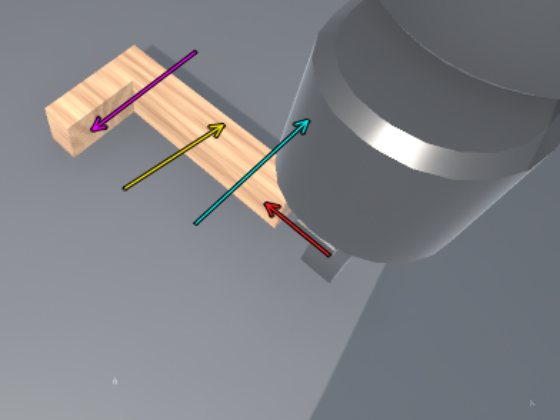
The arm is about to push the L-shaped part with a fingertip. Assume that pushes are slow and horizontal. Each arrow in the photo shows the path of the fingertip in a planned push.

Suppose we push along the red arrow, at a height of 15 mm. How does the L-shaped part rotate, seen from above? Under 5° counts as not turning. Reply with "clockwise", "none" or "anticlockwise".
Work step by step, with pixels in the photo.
The push goes from (329, 255) to (266, 204).
In the photo, it goes mostly left.
The center of mass is at (170, 126).
The push's line passes through the center of mass.
Pushing left, through the center of mass, slides it with almost no turn.
Answer: none
